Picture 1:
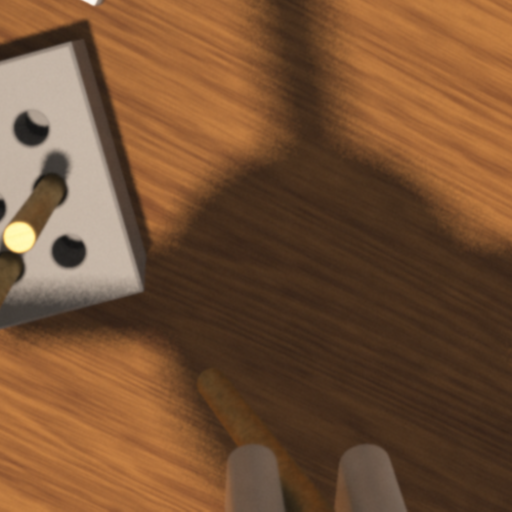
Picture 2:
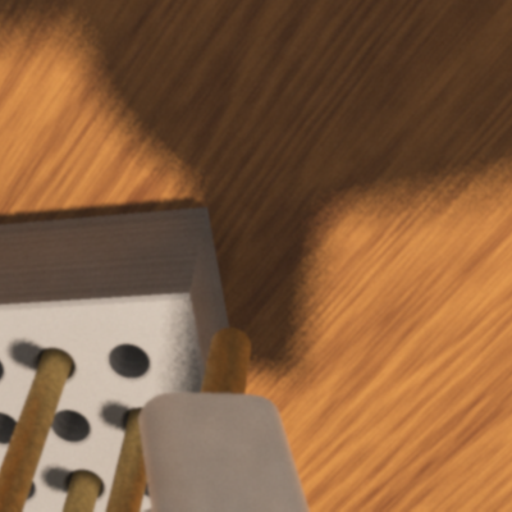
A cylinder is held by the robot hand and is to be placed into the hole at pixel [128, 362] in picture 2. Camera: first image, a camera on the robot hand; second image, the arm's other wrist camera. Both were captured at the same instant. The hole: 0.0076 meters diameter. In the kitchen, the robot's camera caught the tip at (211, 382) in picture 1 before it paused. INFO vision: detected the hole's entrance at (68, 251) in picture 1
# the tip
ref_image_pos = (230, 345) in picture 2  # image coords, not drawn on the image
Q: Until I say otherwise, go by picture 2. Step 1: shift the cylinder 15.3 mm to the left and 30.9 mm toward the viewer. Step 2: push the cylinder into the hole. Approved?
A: Not yet. That move goes the wrong way. Tilt the cylinder's back end 13° away from the viewer, pivoting on its tip. Move the cylinder 15.3 mm to the left and 30.9 mm away from the viewer. Then push it straight in.
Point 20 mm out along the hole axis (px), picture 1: (58, 276)
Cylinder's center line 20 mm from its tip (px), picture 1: (243, 425)
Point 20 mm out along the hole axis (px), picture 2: (110, 432)
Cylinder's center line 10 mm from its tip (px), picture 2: (226, 372)
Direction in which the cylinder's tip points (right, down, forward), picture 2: [0.23, -0.20, 0.95]
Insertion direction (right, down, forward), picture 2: [0.24, -0.41, 0.88]
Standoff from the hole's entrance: 31.7 mm
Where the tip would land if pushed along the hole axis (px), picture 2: (246, 236)
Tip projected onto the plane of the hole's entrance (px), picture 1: (203, 327)
